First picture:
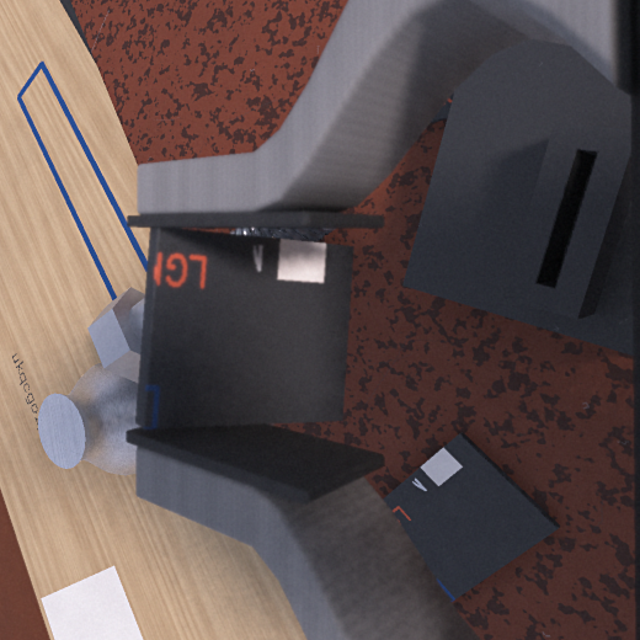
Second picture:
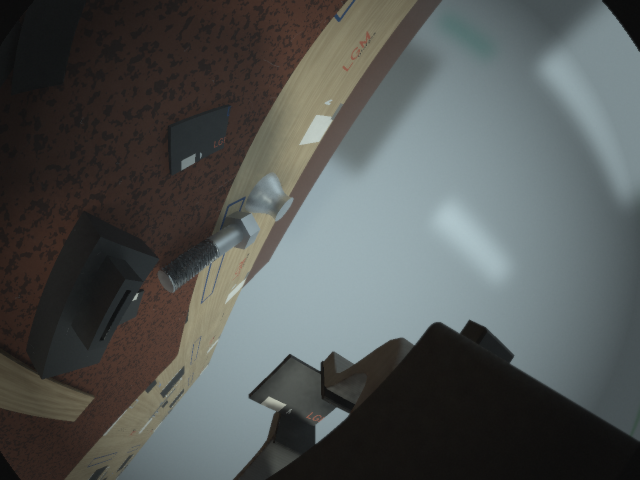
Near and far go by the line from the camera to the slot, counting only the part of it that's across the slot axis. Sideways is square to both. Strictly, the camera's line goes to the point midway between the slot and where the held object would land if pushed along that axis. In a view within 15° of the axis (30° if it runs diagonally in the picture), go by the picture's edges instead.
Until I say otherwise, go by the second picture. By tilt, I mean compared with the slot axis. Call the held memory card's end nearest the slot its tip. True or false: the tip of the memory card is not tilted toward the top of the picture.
True
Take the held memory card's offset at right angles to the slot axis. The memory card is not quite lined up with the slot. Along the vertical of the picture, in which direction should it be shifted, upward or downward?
Downward
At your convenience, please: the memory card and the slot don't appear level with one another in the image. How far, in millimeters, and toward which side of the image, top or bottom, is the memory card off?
Toward the top, 21 mm
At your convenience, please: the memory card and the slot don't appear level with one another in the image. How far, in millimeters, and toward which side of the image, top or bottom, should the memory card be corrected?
Toward the bottom, 21 mm
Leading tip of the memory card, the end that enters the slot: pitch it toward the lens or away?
Away
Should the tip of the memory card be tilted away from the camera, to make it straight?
Yes
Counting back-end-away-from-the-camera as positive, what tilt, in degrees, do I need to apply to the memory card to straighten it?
-15 degrees
